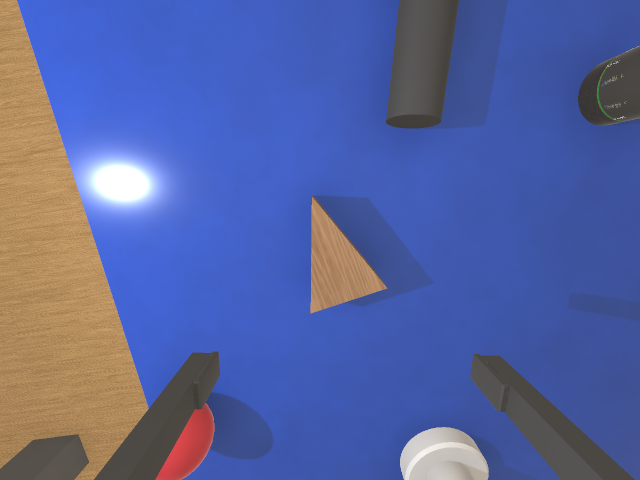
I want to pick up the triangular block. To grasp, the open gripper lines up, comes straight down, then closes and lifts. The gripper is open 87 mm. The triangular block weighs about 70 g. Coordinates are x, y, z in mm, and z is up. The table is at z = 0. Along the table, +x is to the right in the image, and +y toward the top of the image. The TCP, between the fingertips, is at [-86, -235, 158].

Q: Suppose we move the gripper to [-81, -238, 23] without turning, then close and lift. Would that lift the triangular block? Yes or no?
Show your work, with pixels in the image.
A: Open fingertips: [285, 262] and [385, 263]
Their height above the table: 23 mm
Way in: clear.
The fingers overlap it by 15 mm from their tips.
Width at the pads: 49 mm
Once gripped, the pads press on it about 20° from head-on.
Weight: about 70 g
Center of mass: [335, 261], 4 mm horizontally from the middle of where it's gripped
The pads can hold that.
Answer: Yes
